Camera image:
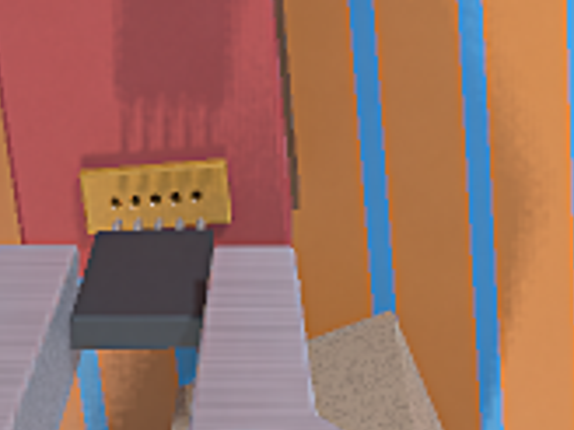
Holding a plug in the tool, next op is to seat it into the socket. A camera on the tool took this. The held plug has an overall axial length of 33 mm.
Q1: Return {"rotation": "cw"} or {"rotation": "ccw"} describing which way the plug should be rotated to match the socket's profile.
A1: {"rotation": "ccw"}
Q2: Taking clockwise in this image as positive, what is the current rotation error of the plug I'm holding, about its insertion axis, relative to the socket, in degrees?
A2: +5°
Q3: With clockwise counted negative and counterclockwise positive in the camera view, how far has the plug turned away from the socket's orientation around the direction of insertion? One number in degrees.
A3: -5°
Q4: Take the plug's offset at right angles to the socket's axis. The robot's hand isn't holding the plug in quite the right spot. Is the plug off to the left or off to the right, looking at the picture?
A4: It's off to the right.
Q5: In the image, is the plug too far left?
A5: No
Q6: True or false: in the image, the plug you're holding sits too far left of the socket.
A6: False
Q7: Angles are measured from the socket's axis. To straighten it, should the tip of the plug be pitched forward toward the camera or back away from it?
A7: The tip should be pitched forward toward the camera.
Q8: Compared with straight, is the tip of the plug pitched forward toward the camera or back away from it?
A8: The tip is pitched back away from the camera.
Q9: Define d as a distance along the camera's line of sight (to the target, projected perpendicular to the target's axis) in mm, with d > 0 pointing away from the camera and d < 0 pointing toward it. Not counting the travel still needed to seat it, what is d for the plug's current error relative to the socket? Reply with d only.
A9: 1.8
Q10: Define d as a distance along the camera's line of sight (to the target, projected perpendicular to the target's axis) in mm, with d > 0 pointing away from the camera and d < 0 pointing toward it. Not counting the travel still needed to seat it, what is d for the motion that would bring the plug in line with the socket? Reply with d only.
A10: -1.8
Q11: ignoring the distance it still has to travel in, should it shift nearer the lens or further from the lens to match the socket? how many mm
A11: nearer the lens, 1.8 mm
